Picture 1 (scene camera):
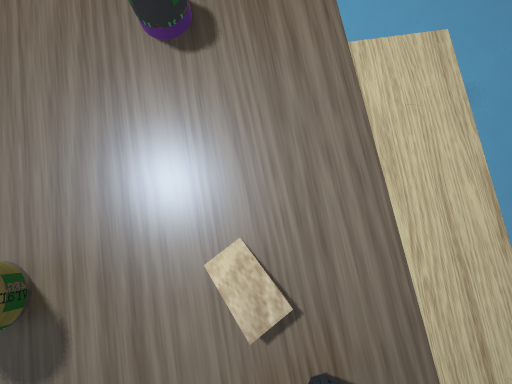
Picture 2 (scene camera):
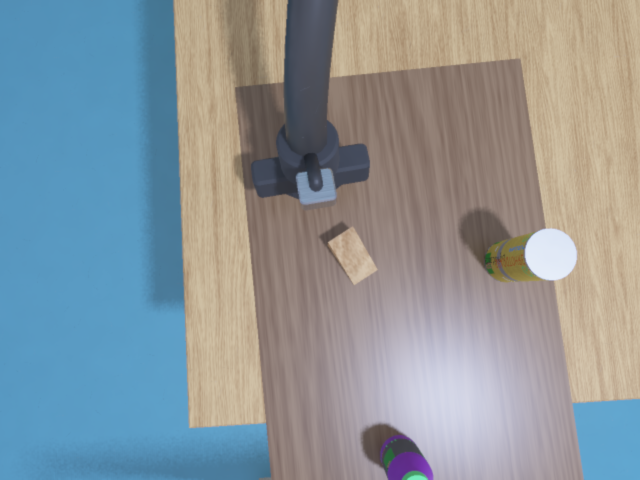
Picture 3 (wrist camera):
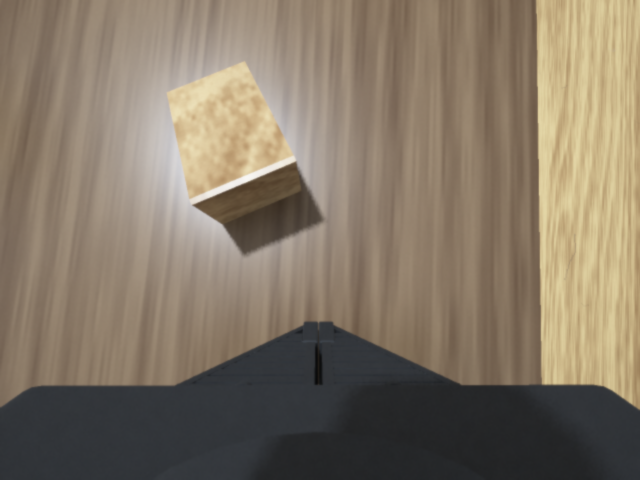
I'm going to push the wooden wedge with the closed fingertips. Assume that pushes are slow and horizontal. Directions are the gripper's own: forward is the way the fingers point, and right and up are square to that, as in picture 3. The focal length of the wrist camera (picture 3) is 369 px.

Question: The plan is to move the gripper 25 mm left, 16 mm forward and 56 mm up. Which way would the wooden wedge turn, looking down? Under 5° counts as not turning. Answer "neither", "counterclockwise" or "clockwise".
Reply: neither
